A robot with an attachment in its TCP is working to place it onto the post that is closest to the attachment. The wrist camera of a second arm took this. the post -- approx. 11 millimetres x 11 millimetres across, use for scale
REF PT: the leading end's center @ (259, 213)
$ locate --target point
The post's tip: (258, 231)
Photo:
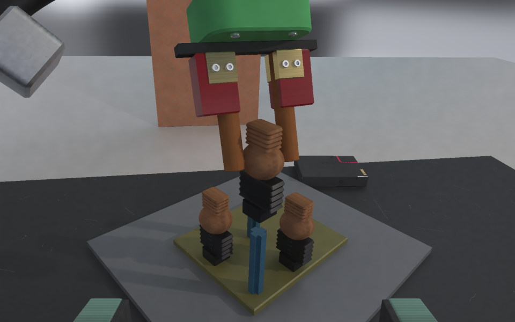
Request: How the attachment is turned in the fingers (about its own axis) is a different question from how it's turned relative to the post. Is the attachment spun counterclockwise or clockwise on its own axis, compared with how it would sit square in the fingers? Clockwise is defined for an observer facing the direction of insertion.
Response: Counterclockwise

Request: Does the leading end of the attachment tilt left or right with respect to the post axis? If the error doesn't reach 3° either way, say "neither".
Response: neither

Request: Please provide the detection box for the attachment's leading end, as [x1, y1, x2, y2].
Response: [241, 203, 277, 224]

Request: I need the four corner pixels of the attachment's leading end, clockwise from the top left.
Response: (241, 212), (259, 203), (277, 213), (259, 224)

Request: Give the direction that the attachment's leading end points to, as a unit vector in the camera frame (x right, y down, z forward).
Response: [-0.04, 0.89, 0.46]

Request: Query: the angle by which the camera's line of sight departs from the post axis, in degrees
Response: 52

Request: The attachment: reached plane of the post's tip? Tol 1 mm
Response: No

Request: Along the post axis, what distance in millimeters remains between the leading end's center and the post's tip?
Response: 16 mm

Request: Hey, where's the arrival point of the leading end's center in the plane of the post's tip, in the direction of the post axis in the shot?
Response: (258, 231)

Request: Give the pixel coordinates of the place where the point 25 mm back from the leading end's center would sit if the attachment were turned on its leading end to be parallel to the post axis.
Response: (261, 180)
